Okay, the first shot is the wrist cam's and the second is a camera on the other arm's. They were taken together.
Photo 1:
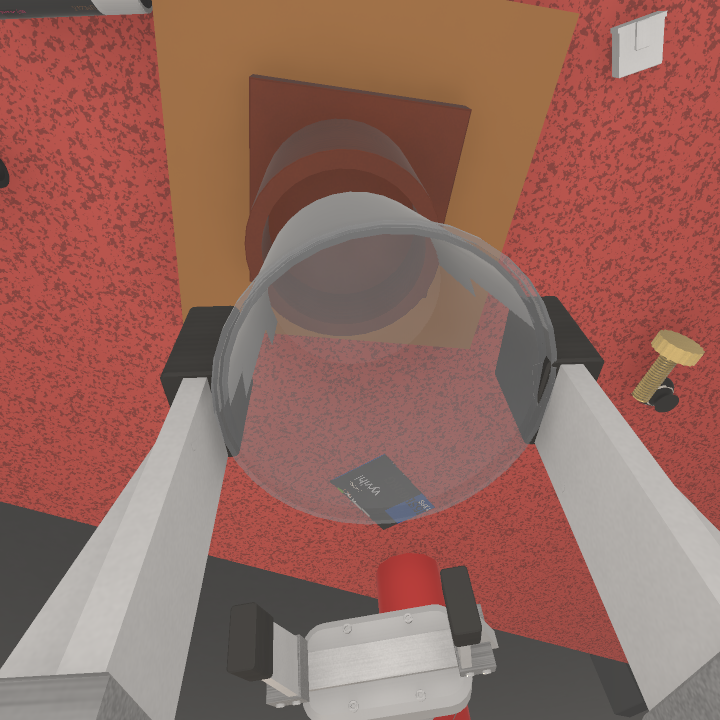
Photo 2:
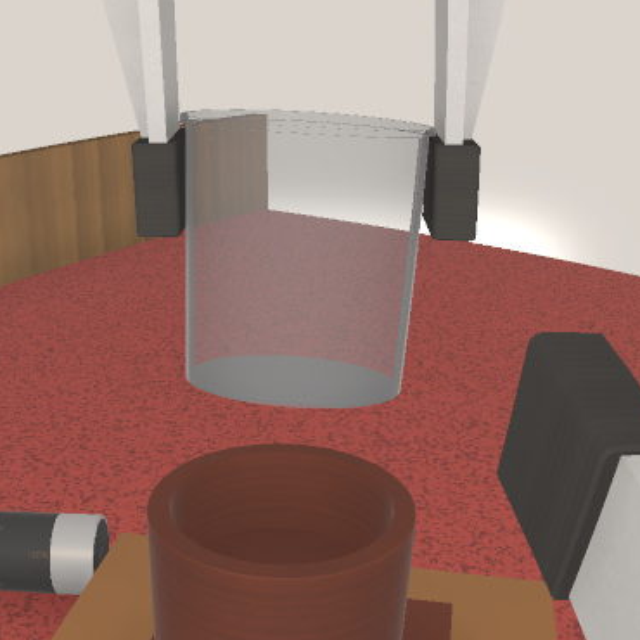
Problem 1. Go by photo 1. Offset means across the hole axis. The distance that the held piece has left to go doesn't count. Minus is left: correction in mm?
-2.5 mm
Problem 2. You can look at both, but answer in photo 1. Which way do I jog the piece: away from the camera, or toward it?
away
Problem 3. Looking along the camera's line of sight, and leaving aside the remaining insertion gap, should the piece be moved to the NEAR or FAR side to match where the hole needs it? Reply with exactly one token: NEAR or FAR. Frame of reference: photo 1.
FAR
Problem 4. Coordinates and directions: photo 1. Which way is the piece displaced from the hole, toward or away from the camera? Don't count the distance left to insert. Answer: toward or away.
toward
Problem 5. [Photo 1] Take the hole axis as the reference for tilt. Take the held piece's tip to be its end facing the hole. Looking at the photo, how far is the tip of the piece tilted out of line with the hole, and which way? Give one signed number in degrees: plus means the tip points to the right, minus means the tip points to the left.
-3°
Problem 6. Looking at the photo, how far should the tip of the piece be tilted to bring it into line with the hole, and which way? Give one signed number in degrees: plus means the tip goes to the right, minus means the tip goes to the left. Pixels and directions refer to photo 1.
3°
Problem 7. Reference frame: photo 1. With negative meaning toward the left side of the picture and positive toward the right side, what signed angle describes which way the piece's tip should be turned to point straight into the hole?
+3°
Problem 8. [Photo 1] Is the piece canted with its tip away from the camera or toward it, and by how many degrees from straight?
Tip away from the camera, 9°
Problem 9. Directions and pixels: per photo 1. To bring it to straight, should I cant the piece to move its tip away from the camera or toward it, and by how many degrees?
Tip toward the camera, 9°
